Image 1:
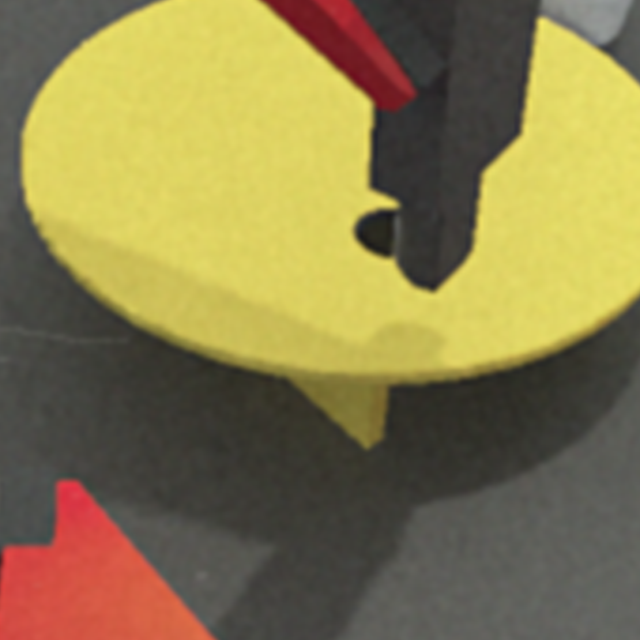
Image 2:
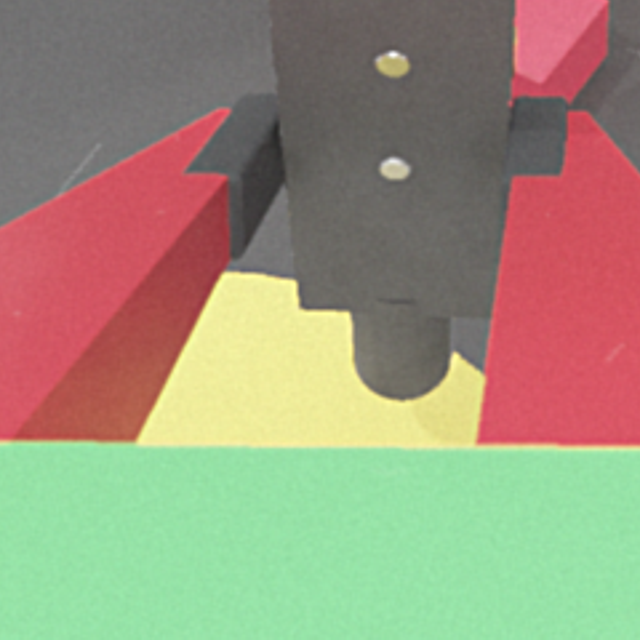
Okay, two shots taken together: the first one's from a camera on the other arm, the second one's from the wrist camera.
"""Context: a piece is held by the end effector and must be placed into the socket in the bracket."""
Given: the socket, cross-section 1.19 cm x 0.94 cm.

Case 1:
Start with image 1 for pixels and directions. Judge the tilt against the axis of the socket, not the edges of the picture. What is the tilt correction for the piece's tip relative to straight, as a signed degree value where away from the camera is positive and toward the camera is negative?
-3°
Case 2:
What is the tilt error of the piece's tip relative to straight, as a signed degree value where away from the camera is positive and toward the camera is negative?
+3°
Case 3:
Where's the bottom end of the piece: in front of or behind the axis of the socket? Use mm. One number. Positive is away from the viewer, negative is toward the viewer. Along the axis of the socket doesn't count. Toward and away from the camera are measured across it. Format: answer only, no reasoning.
-19.2
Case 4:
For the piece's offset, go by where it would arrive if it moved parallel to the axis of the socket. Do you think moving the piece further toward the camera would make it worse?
Yes
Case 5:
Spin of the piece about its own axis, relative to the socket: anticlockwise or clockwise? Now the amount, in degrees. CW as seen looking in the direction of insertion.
14° anticlockwise
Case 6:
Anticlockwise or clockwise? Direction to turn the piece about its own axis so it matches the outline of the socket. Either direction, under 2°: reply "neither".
Clockwise
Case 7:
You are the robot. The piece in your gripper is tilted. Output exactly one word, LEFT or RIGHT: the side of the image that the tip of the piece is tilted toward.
RIGHT
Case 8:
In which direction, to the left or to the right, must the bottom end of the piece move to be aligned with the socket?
Left
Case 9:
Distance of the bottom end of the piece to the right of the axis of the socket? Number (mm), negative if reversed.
6.3
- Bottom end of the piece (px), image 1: (434, 270)
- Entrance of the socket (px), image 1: (395, 233)
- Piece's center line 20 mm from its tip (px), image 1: (445, 159)
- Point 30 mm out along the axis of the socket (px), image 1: (418, 69)
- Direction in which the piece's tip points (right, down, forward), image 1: [0.10, 0.70, 0.71]
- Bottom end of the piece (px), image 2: (402, 365)
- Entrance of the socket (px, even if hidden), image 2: (276, 523)
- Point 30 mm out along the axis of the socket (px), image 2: (240, 387)
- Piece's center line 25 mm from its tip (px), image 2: (401, 244)
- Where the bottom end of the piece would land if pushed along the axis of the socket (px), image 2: (408, 409)
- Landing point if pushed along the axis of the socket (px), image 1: (425, 322)
